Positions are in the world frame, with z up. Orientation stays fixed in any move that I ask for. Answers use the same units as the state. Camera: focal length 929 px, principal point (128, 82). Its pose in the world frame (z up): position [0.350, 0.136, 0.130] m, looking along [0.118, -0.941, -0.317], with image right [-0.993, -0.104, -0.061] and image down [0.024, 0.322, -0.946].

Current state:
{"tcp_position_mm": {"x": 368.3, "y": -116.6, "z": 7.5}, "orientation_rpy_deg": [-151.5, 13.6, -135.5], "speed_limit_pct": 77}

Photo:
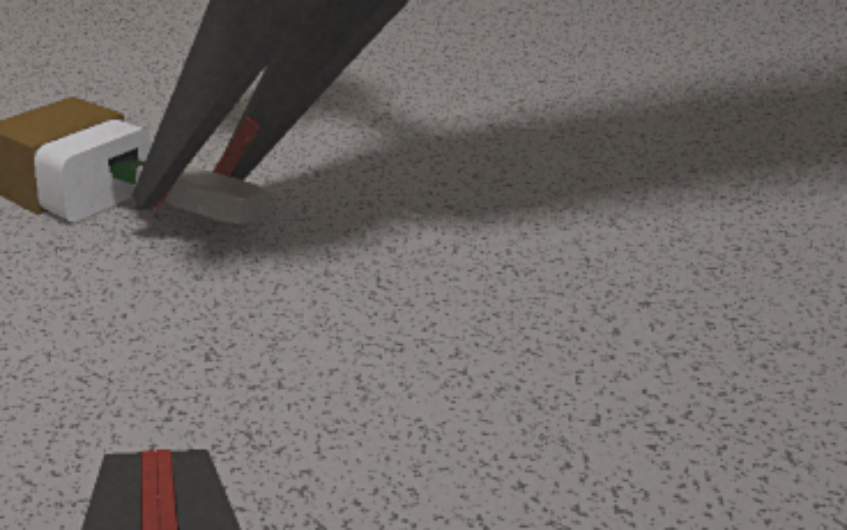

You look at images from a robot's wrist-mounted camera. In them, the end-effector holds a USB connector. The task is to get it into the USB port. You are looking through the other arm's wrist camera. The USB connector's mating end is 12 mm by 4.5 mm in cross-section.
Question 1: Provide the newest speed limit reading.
77%
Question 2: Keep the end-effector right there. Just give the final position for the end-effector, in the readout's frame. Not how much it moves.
{"x": 368.3, "y": -116.6, "z": 7.5}
